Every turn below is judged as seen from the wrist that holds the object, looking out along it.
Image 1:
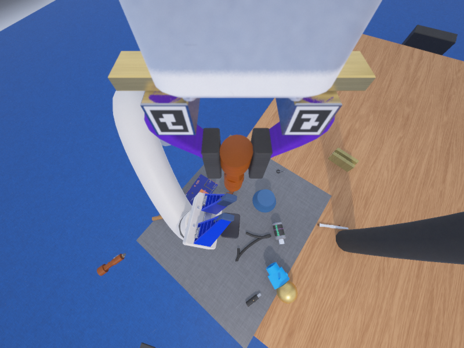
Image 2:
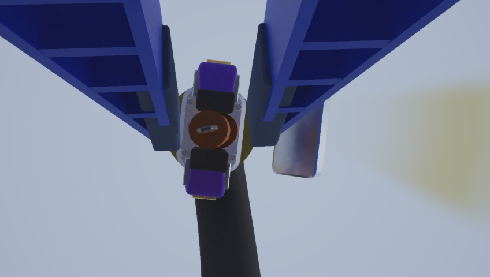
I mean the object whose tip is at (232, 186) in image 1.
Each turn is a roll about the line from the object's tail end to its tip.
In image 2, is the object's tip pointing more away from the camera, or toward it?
Toward
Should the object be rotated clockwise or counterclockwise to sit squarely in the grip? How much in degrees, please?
Counterclockwise, 18°
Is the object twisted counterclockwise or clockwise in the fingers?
Clockwise
